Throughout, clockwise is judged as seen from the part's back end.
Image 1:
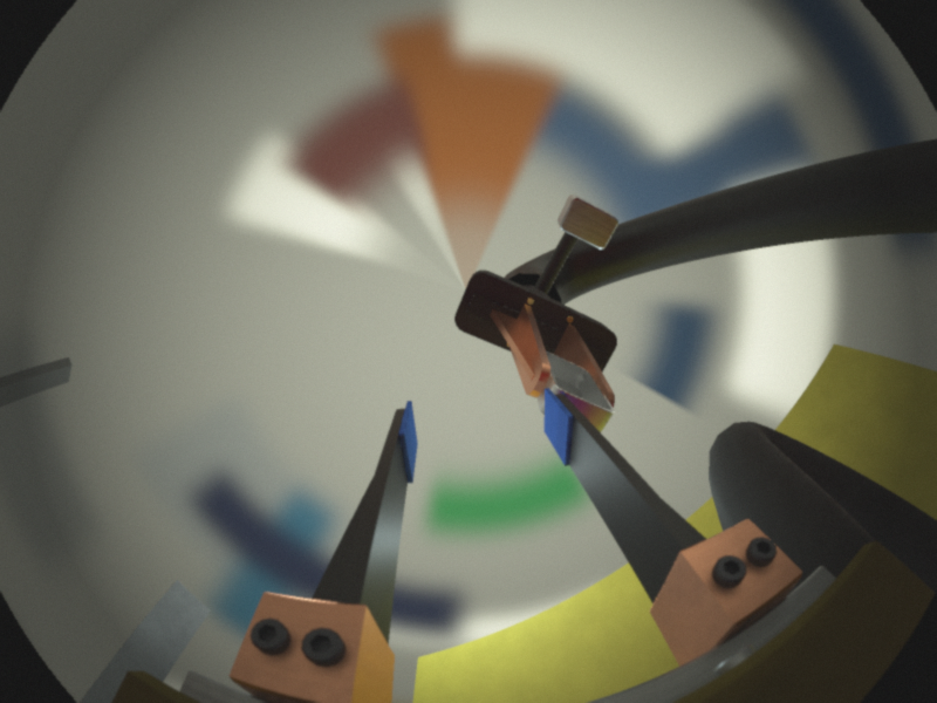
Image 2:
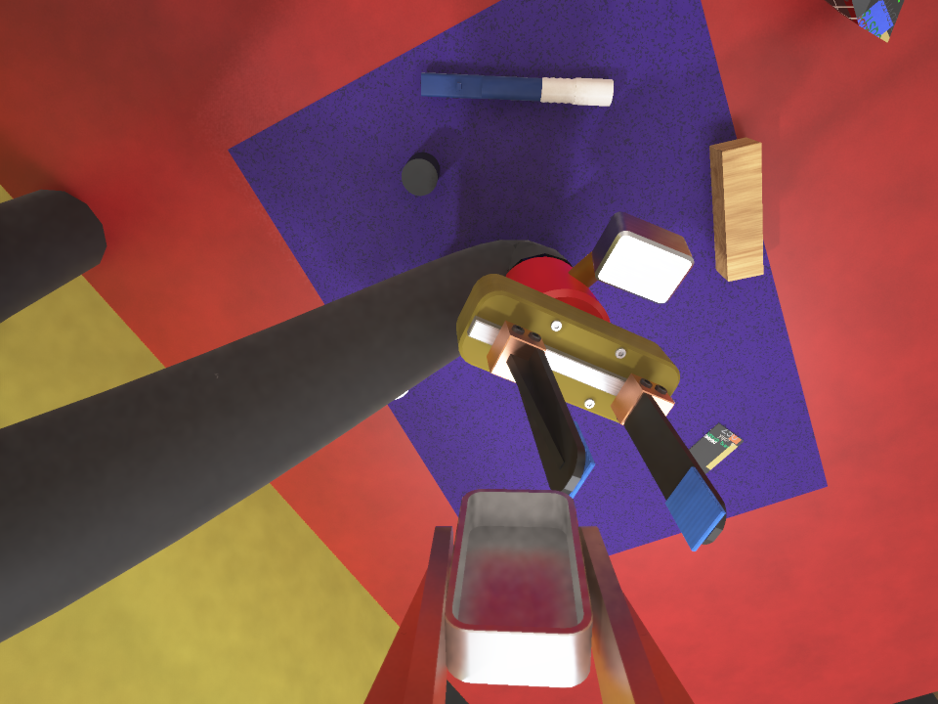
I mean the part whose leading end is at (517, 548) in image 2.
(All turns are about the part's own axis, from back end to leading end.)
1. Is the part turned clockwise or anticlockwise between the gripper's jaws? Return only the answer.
Anticlockwise
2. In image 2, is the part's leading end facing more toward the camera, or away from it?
Toward
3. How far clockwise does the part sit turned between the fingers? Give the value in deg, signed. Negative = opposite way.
-3
